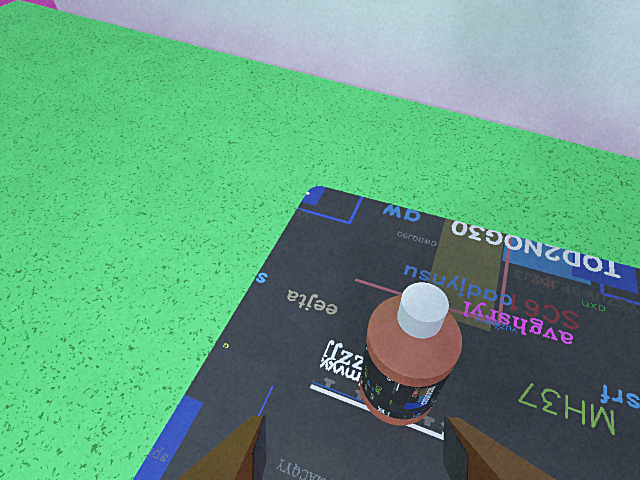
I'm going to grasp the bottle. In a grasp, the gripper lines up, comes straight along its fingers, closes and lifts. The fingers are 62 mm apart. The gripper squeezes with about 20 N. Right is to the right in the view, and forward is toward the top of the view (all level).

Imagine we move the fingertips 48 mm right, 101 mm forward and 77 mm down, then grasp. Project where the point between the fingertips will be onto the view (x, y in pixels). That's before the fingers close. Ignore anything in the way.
(415, 305)

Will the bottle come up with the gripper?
Yes.

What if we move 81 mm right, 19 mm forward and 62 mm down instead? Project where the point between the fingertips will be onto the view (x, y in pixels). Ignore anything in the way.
(510, 432)

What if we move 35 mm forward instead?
(349, 346)

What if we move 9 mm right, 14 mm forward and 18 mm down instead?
(372, 413)

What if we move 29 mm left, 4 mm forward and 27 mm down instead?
(279, 448)
